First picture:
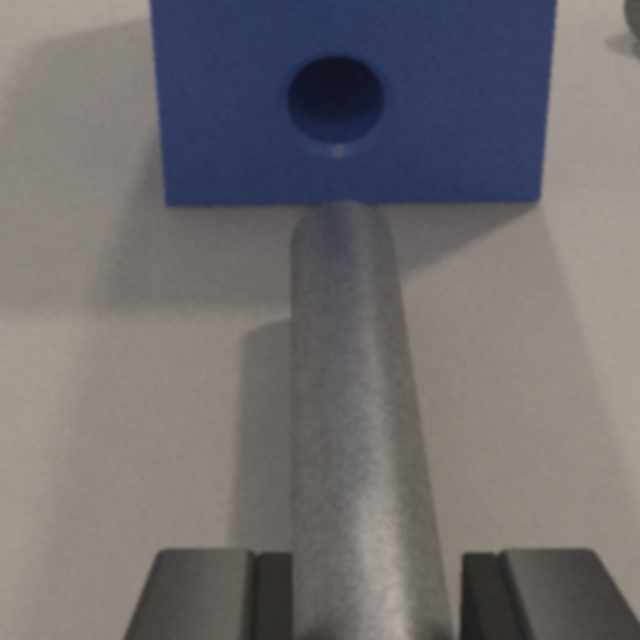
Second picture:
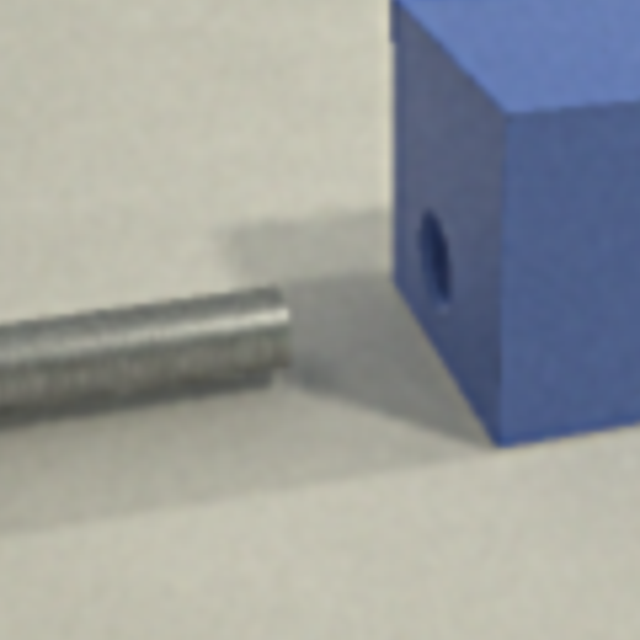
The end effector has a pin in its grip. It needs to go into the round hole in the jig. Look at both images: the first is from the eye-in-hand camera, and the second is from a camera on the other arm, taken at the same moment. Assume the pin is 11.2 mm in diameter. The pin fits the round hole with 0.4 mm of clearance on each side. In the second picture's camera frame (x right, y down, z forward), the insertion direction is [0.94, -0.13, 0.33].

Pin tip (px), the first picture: [341, 245]
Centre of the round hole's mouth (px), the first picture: [335, 105]
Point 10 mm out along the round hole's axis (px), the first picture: [338, 142]
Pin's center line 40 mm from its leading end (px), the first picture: [363, 519]
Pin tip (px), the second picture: [281, 326]
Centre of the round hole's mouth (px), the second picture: [434, 261]
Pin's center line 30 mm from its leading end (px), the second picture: [50, 361]
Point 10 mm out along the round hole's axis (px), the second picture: [363, 271]
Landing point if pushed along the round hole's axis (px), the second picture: [434, 304]
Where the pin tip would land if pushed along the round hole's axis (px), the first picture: [336, 153]

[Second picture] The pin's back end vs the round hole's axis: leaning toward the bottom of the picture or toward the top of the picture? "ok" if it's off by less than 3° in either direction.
ok

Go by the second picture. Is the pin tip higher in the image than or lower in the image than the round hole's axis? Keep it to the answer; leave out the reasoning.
Lower

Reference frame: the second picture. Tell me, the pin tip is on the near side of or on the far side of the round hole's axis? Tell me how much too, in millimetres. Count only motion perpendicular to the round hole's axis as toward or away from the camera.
Far side, 3.2 mm

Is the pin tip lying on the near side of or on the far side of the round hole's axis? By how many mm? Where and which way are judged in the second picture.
Far side, 3.2 mm
